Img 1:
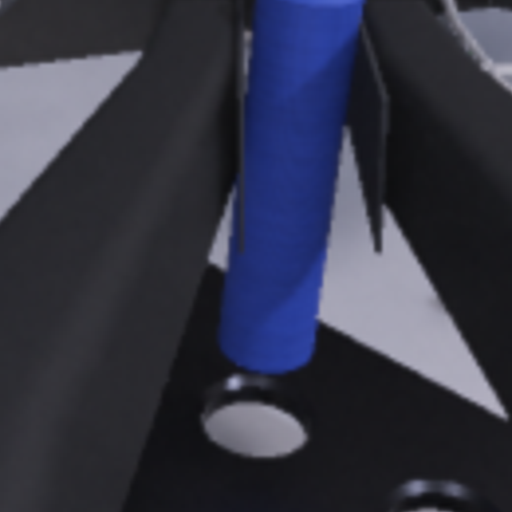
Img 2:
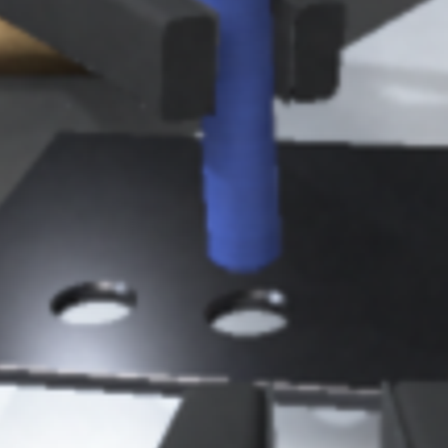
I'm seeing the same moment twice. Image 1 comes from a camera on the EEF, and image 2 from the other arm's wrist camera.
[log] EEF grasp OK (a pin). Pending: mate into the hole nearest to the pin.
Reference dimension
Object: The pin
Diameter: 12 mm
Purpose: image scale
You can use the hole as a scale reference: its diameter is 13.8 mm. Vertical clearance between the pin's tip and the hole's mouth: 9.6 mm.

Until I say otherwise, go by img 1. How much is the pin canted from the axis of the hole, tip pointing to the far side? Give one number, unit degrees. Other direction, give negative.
-0.2
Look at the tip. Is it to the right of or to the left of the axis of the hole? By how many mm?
0 mm
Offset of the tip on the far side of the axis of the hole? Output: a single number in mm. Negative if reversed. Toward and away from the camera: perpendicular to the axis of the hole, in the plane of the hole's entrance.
0
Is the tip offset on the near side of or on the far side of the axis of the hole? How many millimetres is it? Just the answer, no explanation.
0 mm
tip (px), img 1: (264, 354)
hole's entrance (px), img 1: (256, 414)
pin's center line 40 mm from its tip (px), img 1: (301, 64)
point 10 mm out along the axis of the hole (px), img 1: (264, 350)
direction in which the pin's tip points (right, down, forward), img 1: [-0.10, 0.92, 0.38]
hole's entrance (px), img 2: (248, 311)
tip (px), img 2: (245, 261)
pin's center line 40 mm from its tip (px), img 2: (232, 30)
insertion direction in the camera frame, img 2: [0.04, 0.83, 0.55]
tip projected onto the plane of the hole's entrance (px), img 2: (248, 310)
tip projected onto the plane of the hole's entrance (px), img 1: (257, 415)
